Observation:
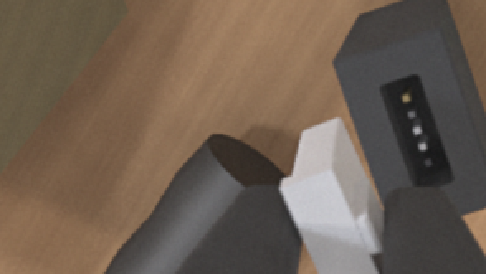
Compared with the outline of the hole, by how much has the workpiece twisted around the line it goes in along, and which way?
Anticlockwise, 3°.
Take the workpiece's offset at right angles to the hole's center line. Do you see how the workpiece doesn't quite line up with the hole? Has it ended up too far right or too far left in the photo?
It's ended up too far left.
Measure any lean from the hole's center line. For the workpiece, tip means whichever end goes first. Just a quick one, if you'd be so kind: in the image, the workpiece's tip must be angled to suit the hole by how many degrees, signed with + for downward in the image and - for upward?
+6°
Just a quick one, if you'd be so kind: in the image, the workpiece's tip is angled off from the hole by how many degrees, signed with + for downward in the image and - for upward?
-6°
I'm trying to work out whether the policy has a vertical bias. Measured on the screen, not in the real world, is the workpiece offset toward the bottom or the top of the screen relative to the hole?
Bottom
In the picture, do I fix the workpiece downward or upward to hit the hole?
Fix it upward in the picture.
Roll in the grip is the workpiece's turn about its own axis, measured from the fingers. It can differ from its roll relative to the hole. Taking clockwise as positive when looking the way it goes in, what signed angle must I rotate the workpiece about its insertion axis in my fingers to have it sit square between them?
22°
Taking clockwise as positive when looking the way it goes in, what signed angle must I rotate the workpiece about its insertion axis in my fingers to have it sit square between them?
22°
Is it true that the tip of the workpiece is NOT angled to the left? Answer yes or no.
no
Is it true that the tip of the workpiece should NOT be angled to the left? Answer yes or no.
yes
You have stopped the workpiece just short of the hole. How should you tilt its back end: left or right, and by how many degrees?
Left, 3°
